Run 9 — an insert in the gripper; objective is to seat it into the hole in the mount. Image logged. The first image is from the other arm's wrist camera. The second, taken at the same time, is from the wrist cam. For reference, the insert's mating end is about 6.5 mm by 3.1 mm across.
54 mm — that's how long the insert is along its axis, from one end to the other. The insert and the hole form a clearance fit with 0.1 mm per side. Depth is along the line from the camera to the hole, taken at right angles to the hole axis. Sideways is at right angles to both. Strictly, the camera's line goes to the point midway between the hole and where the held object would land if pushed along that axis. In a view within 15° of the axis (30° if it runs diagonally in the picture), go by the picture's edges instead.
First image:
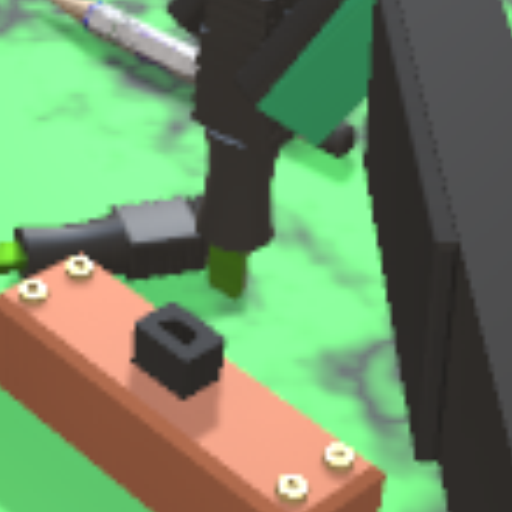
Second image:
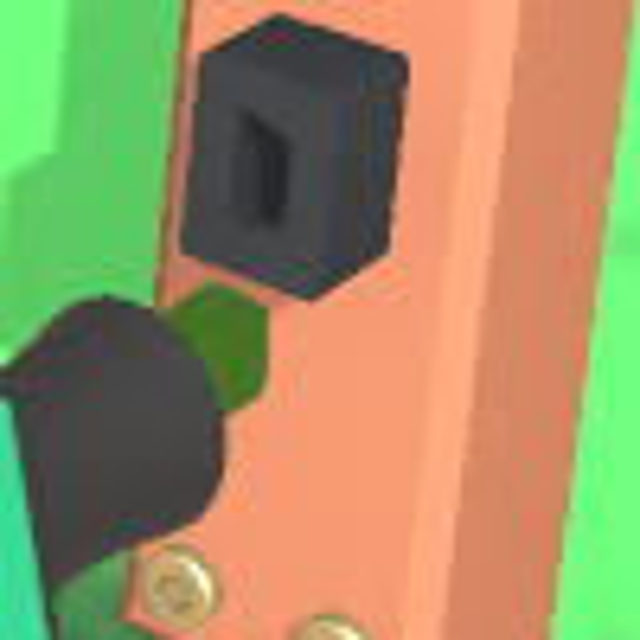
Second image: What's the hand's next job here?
Twist the insert 7 degrees clockwise, as seen from its tail end. Move the insert 0.67 cm up in the image. Then push it straight in.
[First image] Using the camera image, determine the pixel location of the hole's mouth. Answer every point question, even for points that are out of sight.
(179, 330)
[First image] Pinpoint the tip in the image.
(227, 290)
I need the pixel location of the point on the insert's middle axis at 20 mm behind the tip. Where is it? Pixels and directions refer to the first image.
(239, 182)
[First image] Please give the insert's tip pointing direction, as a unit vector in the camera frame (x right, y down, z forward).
[-0.07, 0.83, 0.55]
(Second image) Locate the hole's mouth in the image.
(258, 176)
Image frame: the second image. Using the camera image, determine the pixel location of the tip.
(248, 337)
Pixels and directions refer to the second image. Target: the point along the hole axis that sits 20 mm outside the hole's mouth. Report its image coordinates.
(55, 297)
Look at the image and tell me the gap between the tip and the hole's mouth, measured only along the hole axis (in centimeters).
0.84
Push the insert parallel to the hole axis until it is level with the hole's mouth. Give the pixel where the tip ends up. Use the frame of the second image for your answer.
(328, 284)
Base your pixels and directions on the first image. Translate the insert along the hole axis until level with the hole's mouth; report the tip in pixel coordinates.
(222, 333)
